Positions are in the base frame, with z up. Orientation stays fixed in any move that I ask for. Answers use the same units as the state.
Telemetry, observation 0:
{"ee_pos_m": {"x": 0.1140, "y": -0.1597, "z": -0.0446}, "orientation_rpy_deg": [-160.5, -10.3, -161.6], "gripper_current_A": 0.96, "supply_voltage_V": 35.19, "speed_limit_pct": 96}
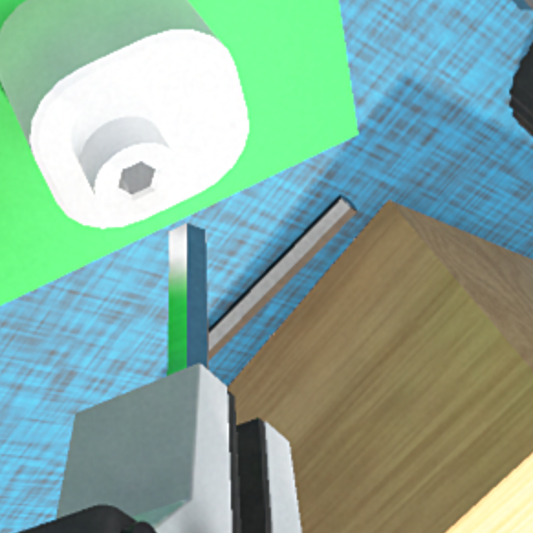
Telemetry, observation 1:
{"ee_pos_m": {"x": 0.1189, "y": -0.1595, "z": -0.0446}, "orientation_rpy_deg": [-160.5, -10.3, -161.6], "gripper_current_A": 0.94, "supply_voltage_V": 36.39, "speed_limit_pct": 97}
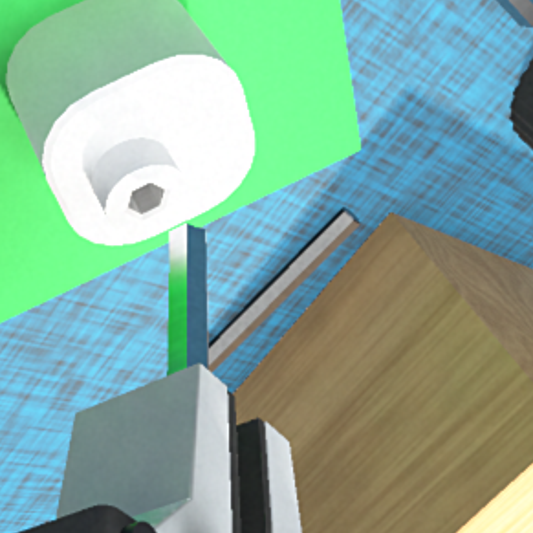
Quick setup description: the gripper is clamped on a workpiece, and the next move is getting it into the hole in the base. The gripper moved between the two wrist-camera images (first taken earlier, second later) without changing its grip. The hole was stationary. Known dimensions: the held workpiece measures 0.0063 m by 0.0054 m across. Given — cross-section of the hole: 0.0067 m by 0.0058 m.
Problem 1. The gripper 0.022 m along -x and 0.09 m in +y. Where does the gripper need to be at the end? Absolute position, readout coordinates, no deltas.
{"x": 0.0969, "y": -0.0695, "z": -0.0446}
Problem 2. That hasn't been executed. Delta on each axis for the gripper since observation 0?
{"x": 0.0049, "y": 0.0002, "z": 0.0000}
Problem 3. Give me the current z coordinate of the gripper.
-0.0446 m
